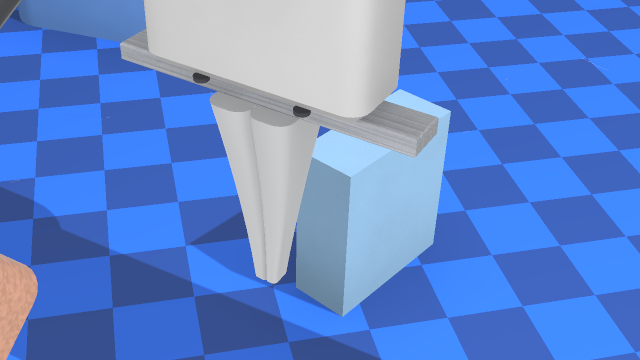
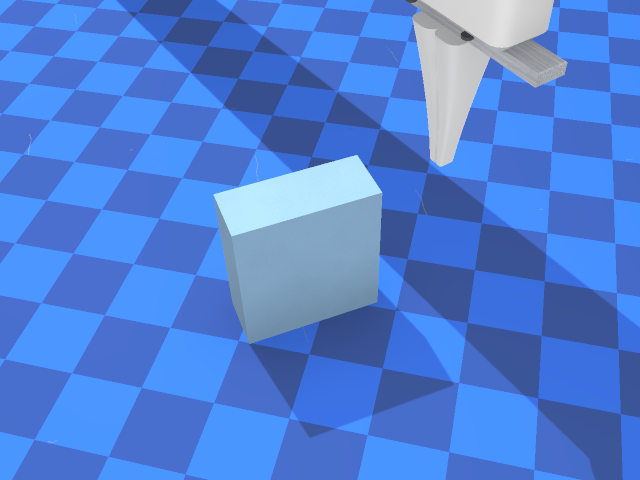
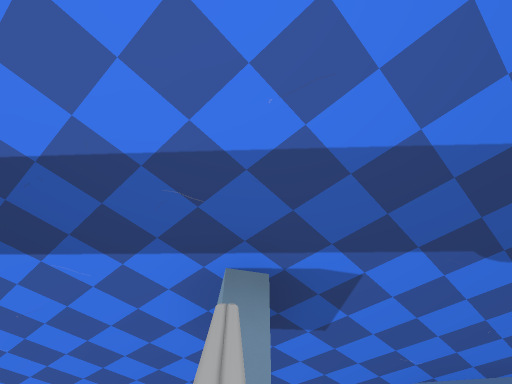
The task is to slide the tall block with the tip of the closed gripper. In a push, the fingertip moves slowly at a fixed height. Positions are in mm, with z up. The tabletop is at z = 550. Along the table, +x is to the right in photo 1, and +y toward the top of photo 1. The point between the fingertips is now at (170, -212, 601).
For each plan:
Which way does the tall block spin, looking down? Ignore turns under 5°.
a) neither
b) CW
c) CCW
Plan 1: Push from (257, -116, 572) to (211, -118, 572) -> c
